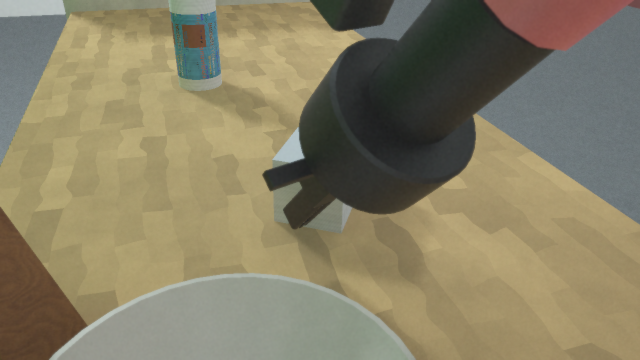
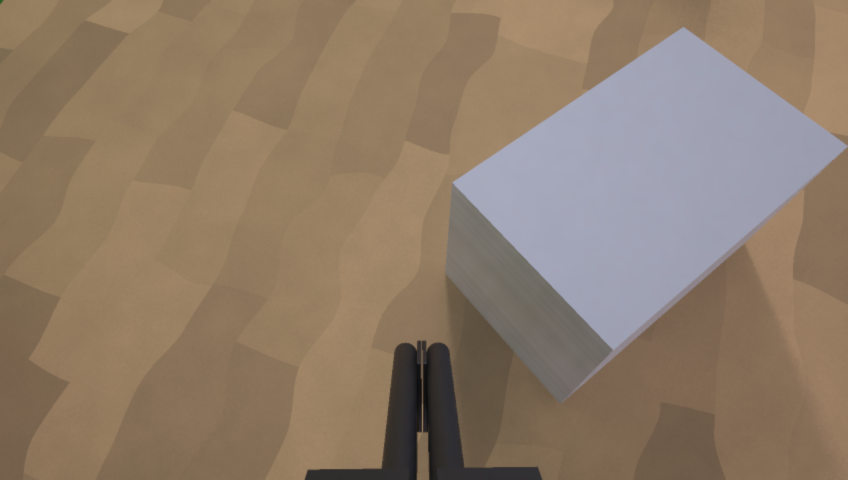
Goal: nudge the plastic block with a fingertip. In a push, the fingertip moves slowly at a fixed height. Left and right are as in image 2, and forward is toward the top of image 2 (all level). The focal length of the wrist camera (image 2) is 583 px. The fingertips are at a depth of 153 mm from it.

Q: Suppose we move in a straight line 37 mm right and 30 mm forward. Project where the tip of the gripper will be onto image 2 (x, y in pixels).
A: [551, 268]

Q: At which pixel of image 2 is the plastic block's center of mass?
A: [621, 217]

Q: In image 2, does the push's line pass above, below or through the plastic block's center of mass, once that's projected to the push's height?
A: Through it

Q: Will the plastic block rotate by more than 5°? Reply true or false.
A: false

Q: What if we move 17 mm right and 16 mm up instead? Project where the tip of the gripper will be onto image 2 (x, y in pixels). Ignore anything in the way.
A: [494, 355]

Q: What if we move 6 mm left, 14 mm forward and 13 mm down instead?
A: [402, 337]

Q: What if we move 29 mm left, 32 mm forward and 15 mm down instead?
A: [329, 283]
